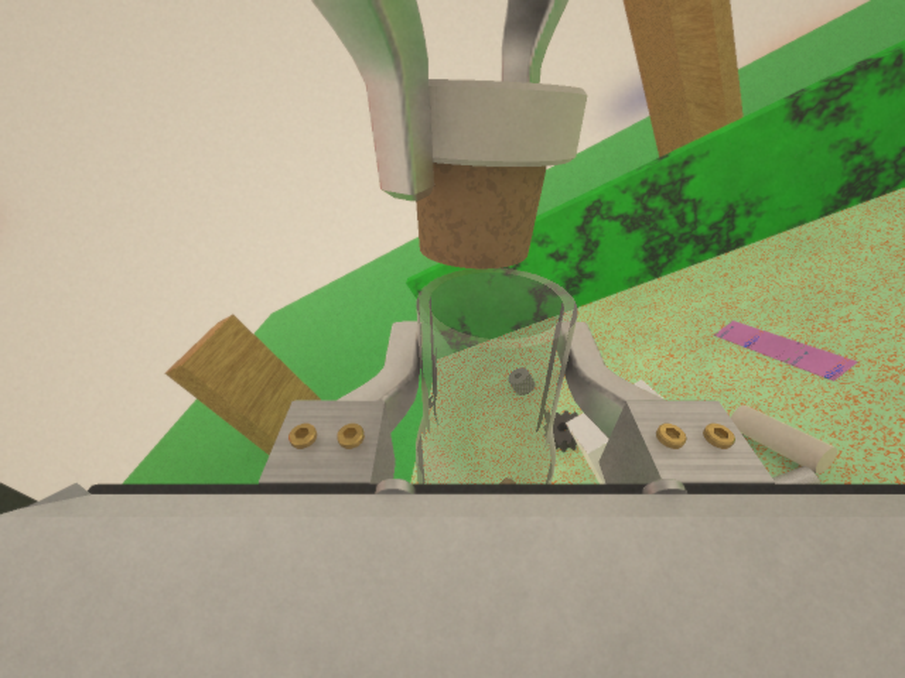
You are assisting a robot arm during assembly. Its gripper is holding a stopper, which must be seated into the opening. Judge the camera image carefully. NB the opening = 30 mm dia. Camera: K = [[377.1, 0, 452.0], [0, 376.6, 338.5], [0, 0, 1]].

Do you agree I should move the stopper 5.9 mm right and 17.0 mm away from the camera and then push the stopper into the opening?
Not yet. That move goes the wrong way. Swing the stopper's tail end 3.8° toward the camera, pivoting on its leading end. Shift the stopper 5.9 mm right and 17.0 mm toward the camera. Then push it straight in.
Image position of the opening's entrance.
(495, 301)
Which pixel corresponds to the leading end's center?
(473, 249)
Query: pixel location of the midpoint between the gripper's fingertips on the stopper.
(472, 167)
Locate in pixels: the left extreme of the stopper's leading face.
(420, 245)
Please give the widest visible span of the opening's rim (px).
134
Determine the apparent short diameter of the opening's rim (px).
66
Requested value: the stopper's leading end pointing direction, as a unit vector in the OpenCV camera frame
[-0.04, 0.85, 0.52]
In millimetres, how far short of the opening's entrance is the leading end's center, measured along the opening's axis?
5.3 mm
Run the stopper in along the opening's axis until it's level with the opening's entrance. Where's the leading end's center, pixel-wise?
(473, 268)
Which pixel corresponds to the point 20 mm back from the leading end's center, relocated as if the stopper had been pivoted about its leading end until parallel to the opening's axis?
(476, 164)
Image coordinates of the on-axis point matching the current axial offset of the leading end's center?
(497, 279)
